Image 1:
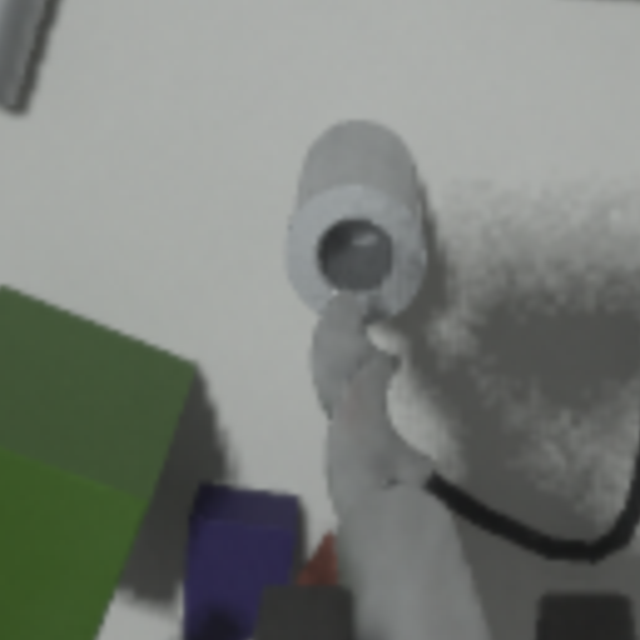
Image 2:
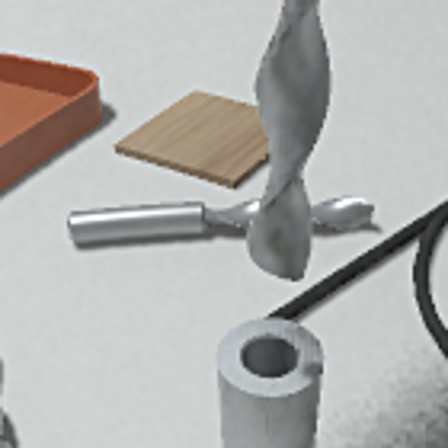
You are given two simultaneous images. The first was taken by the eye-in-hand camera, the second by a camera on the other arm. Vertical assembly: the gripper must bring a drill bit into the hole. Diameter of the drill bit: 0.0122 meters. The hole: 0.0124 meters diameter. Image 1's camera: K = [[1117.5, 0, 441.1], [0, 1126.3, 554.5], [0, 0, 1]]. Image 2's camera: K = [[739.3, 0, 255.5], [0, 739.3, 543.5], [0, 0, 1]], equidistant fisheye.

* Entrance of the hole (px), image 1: (355, 258)
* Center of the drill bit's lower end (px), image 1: (347, 328)
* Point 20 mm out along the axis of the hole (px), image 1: (353, 300)
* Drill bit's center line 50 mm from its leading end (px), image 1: (383, 487)
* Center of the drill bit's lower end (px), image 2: (276, 267)
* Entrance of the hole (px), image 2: (270, 355)
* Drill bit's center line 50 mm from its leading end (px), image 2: (299, 13)
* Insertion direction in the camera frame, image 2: [0.00, 0.47, 0.88]
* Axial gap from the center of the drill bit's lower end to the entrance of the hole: 27 mm
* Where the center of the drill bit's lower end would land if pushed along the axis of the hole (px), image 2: (274, 361)
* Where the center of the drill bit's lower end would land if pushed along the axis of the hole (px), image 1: (351, 268)
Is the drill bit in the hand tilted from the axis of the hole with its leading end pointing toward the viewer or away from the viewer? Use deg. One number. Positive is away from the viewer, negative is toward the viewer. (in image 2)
-5
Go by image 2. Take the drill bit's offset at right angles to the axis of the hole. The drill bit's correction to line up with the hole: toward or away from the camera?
Away
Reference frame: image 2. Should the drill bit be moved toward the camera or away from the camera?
away from the camera
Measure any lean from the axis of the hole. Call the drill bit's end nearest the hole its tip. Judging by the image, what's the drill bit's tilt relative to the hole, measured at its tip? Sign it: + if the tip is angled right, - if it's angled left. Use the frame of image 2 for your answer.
-3°
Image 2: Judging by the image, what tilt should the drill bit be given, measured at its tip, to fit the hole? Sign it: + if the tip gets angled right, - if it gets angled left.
3°
